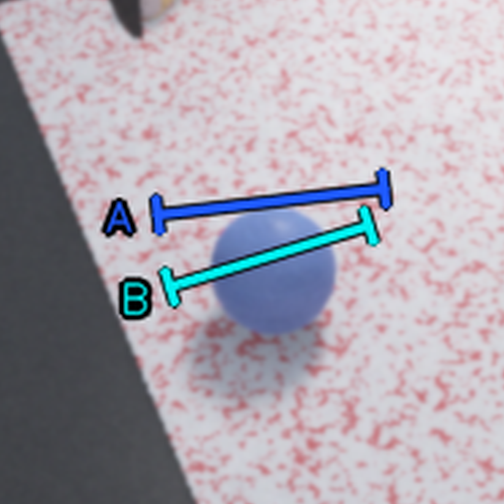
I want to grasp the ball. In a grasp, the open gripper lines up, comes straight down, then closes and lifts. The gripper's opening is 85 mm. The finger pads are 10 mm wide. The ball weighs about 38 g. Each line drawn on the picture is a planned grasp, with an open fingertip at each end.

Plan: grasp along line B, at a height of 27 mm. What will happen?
It's held firmly, and lifts cleanly.
